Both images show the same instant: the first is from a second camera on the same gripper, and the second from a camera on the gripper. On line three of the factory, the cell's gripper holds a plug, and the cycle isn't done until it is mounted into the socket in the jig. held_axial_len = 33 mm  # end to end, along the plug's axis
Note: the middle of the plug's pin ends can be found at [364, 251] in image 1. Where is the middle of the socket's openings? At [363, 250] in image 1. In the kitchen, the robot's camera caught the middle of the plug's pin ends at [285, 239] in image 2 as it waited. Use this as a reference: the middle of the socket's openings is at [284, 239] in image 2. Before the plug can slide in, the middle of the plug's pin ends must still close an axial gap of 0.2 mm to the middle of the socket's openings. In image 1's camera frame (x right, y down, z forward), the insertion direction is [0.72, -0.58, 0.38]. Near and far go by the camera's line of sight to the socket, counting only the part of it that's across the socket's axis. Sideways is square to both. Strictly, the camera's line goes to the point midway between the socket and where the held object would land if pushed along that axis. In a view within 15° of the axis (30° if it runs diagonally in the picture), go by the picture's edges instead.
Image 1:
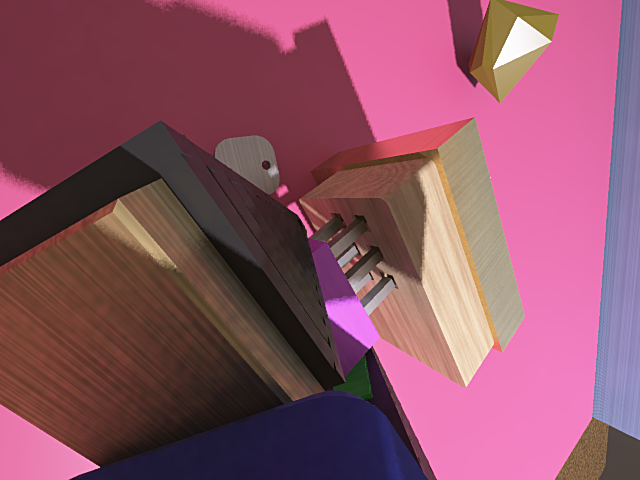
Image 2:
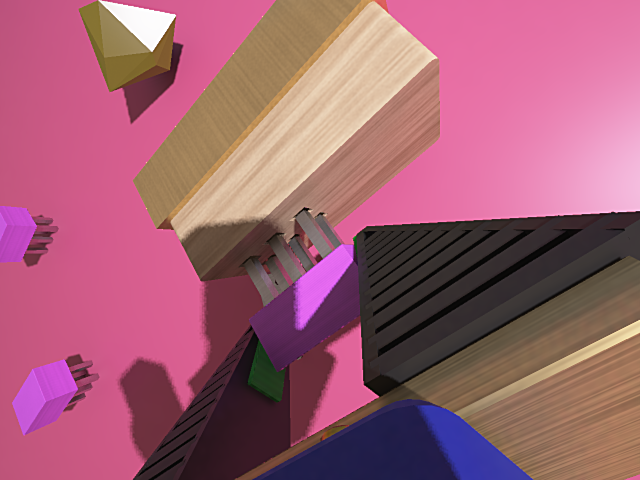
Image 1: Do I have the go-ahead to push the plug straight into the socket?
Yes. It's lined up and straight, so guide it straight in.
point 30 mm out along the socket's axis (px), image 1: [298, 310]
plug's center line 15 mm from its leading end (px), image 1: [333, 279]
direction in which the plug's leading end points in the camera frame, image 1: [0.72, -0.58, 0.38]
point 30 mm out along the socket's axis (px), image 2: [335, 316]
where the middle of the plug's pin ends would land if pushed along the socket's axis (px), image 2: [284, 238]
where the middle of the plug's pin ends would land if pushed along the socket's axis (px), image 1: [364, 251]
